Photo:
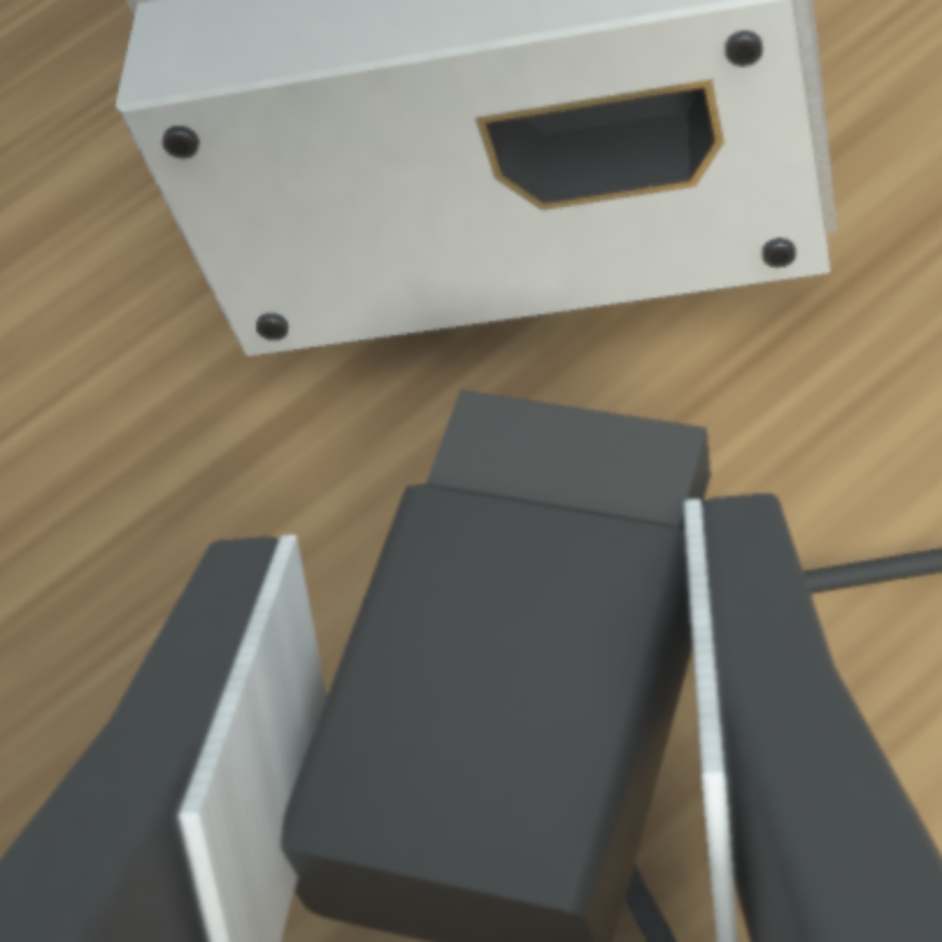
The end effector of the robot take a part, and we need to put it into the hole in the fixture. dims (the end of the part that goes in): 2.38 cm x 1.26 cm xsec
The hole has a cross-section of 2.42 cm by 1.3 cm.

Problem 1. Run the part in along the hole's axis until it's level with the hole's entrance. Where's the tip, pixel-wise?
(590, 126)

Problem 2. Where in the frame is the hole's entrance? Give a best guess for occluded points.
(605, 149)

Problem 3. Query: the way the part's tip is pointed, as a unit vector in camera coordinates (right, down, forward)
[0.27, -0.84, 0.47]

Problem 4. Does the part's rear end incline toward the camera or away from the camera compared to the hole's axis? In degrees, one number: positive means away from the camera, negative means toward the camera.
6

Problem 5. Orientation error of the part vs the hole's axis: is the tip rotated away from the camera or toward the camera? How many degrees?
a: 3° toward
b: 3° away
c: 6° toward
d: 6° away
c

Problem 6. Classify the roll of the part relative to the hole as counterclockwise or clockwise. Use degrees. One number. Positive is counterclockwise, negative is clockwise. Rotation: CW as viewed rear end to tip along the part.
-6

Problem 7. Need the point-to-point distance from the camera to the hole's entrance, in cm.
21.4 cm

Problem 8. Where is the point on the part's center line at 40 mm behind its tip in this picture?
(467, 824)

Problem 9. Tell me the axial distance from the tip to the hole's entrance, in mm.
44.8 mm

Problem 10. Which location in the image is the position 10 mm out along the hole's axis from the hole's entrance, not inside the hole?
(605, 213)

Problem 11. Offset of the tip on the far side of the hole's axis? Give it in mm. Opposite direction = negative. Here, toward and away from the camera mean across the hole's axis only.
-3.3

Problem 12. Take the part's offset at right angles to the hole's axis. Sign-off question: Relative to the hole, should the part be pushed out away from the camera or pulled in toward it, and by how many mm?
Out away from the camera, 3.3 mm

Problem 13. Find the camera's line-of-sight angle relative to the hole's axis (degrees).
42°

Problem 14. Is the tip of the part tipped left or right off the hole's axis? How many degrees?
Right, 15°

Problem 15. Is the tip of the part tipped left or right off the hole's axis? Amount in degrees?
Right, 15°
